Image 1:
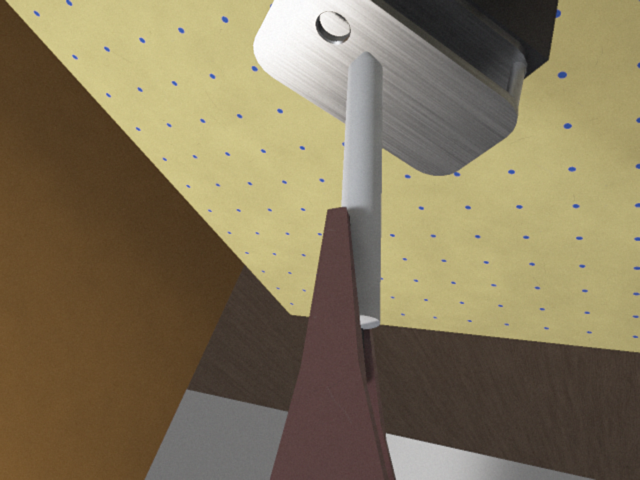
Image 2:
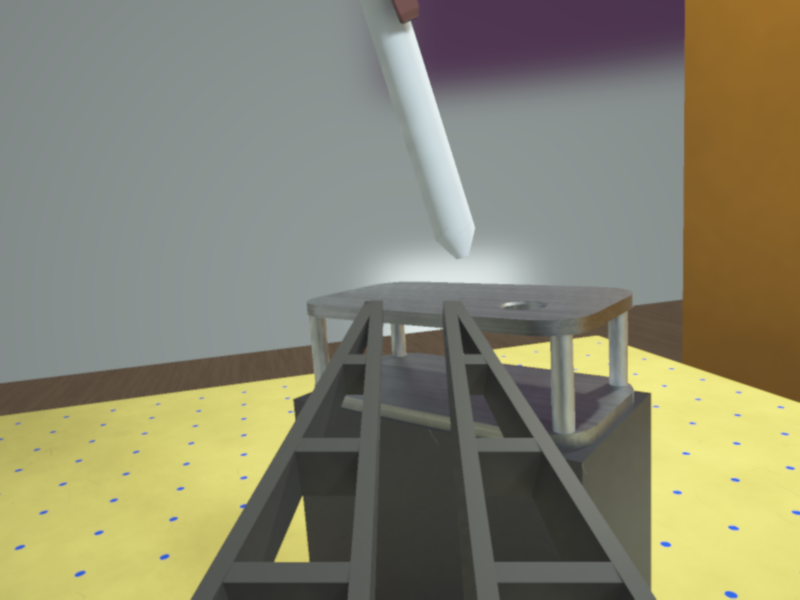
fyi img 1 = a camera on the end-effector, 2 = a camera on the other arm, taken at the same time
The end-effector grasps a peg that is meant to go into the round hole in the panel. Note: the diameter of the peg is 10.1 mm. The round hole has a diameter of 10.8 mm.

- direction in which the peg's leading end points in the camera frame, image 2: [0.30, 0.95, 0.02]
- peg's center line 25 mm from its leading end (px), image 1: (364, 122)
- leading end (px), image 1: (366, 55)
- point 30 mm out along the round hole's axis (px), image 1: (301, 91)
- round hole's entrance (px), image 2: (523, 305)
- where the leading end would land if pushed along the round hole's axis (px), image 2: (465, 309)
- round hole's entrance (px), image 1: (332, 28)
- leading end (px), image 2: (462, 257)
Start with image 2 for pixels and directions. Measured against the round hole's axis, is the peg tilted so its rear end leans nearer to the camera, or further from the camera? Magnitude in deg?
5° further
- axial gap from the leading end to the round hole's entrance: 13.0 mm
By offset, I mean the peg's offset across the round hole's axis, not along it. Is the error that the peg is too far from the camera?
No
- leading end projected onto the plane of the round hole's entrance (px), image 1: (377, 28)
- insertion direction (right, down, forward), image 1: [0.31, -0.81, 0.49]
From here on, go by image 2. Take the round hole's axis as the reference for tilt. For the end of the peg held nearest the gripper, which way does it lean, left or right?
left
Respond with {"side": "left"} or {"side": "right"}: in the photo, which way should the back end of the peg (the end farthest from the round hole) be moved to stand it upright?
{"side": "right"}
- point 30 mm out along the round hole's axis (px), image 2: (519, 183)
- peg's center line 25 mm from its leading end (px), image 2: (431, 160)
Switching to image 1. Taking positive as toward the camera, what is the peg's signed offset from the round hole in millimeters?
+7.6 mm
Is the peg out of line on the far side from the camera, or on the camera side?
On the camera side, 7.6 mm.
